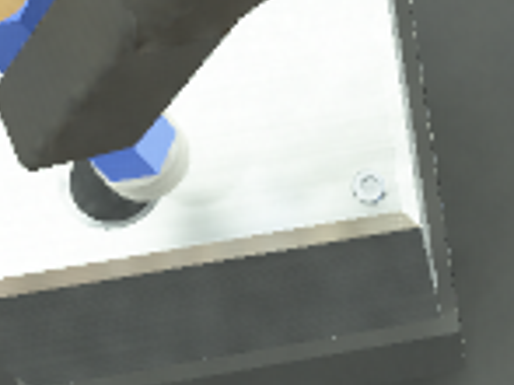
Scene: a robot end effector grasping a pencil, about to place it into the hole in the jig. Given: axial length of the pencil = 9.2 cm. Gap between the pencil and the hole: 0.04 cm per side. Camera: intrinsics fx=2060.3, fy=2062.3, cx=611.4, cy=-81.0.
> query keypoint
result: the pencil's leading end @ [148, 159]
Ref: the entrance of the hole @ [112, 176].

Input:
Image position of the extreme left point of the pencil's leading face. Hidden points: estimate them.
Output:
[112, 159]
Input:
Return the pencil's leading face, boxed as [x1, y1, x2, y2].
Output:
[112, 124, 184, 194]
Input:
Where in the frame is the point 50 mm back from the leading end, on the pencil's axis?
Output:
[37, 35]
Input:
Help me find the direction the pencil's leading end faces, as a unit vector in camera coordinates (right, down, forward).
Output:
[0.00, 0.34, 0.94]
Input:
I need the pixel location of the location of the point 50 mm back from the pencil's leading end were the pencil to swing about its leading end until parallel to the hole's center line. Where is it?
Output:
[57, 29]
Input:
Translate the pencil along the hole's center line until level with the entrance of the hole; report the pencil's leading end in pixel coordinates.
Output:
[171, 192]
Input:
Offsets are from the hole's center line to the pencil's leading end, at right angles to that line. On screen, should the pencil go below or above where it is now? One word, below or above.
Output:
above
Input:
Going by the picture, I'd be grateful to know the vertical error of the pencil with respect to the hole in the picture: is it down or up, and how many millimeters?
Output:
Down, 2.1 mm
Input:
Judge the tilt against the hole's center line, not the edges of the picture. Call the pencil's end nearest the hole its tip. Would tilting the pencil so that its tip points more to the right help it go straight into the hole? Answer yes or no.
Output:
no
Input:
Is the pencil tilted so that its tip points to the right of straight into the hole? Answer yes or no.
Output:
yes
